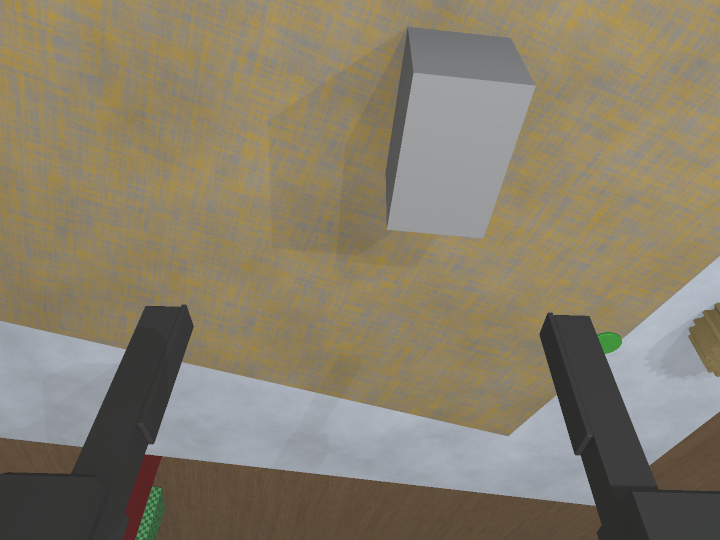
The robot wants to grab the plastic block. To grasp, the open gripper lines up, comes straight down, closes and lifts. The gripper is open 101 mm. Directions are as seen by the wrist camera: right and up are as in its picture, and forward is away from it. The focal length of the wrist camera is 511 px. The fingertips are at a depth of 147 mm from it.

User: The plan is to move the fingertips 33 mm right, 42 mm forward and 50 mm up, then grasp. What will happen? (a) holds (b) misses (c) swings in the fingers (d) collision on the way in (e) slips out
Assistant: b

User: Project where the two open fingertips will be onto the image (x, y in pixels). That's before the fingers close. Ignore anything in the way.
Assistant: (317, 169) and (591, 174)

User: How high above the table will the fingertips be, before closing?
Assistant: 50 mm

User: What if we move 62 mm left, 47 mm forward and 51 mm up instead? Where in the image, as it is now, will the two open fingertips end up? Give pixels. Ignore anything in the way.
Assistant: (68, 170) and (334, 175)

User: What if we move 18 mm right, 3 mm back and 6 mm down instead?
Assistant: (251, 335) and (610, 343)

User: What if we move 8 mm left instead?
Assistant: (163, 315) and (515, 323)

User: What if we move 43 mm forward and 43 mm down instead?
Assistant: (229, 419) and (501, 426)

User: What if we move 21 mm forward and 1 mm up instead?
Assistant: (211, 306) and (520, 313)

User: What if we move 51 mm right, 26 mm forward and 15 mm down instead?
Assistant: (367, 353) and (667, 360)

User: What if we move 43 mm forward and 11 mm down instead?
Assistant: (228, 335) and (501, 341)
